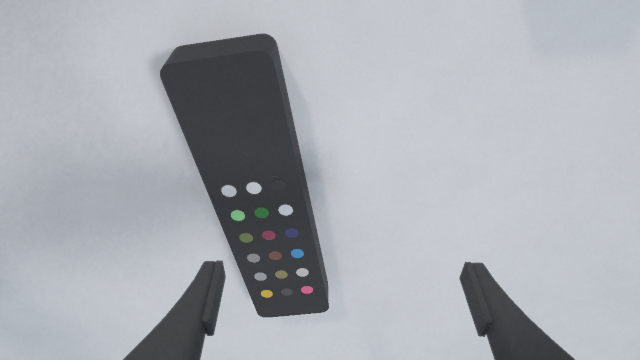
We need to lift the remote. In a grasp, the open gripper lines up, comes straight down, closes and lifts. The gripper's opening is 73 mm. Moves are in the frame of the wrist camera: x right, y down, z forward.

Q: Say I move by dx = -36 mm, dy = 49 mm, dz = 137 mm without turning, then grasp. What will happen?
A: It's held firmly, and lifts cleanly.

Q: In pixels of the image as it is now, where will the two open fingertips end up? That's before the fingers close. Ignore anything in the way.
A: (216, 299) and (332, 300)

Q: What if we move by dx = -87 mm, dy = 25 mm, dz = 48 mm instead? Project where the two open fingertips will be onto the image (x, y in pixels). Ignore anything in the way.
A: (43, 304) and (217, 304)

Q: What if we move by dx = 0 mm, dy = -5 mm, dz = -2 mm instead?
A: (222, 254) and (464, 255)

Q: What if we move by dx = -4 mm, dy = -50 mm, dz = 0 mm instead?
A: (211, 105) and (448, 108)

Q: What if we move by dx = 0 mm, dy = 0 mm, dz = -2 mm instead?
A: (223, 269) and (463, 270)

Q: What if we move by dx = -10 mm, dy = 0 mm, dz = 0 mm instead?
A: (192, 268) and (429, 269)

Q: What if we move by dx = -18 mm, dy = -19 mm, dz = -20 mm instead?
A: (139, 211) and (419, 213)

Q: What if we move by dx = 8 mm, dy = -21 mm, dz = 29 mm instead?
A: (263, 195) and (457, 197)
